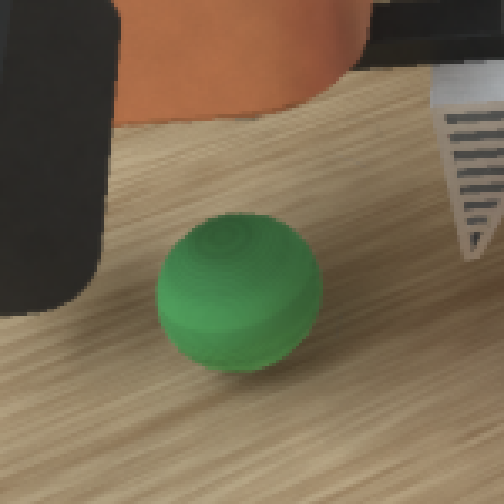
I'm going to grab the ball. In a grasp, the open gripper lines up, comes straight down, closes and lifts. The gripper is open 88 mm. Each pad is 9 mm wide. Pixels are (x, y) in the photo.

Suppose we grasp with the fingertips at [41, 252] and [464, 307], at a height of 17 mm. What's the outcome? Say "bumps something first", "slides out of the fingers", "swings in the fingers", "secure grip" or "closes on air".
secure grip
